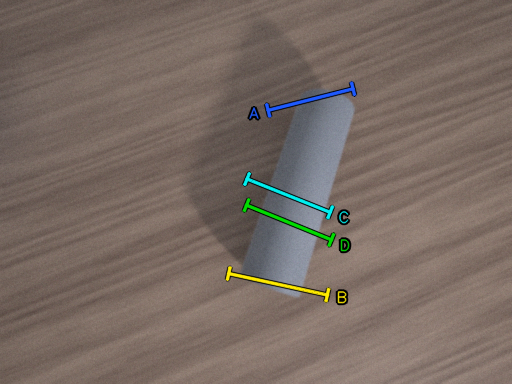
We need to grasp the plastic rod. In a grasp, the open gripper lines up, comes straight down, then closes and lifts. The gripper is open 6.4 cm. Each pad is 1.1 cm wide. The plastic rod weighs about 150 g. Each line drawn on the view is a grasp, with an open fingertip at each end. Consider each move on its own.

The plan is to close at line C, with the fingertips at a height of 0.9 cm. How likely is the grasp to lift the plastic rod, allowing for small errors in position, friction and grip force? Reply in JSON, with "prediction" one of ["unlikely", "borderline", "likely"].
{"prediction": "likely"}

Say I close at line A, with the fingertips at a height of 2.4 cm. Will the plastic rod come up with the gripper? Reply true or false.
false

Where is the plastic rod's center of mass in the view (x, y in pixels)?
[299, 190]
